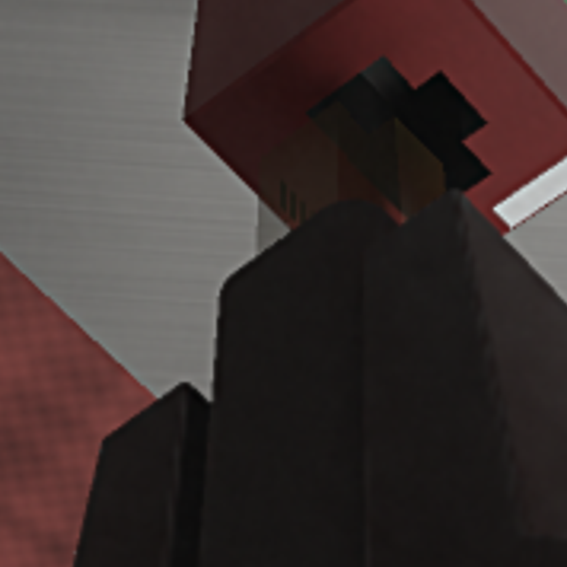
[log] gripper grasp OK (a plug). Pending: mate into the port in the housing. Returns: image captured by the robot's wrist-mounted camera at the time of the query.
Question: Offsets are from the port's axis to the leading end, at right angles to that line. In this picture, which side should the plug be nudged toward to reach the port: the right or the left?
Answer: It should be nudged toward the right.
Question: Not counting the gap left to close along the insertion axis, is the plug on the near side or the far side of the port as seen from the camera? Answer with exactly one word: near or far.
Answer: far
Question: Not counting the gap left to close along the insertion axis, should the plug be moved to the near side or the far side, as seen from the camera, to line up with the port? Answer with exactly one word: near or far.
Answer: near
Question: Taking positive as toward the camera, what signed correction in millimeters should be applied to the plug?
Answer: +1.1 mm
